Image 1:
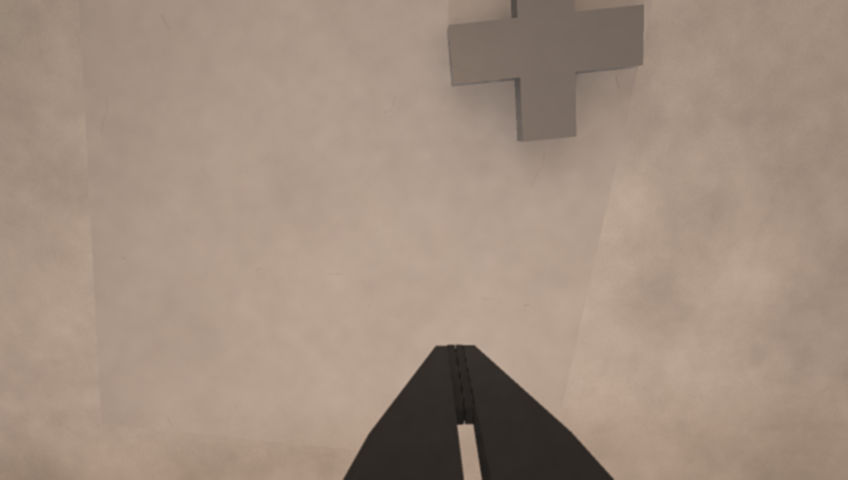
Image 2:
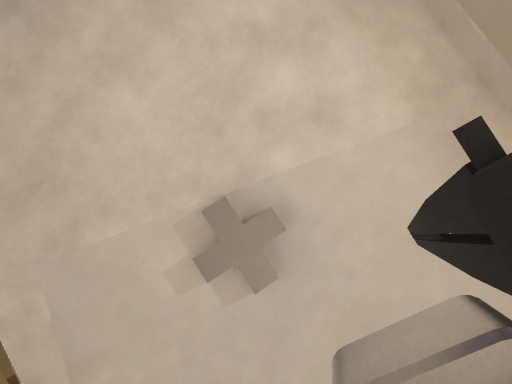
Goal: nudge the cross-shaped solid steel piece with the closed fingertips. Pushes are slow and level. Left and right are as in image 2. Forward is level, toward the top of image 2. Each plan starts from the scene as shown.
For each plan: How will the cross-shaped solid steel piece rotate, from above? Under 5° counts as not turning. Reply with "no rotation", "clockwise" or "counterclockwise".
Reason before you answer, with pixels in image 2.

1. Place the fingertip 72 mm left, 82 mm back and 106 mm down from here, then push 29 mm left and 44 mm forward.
Center of mass: [239, 244]
Path: [290, 323] to [259, 275]
Looking along the push, its line passes 1 mm left of the center of mass.
That leaves almost no lever to turn it.
Answer: no rotation

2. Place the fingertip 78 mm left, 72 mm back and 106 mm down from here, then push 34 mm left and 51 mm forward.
Center of mass: [239, 244]
Path: [283, 312] to [247, 256]
The line of the push goes through the center of mass.
That leaves almost no lever to turn it.
Answer: no rotation
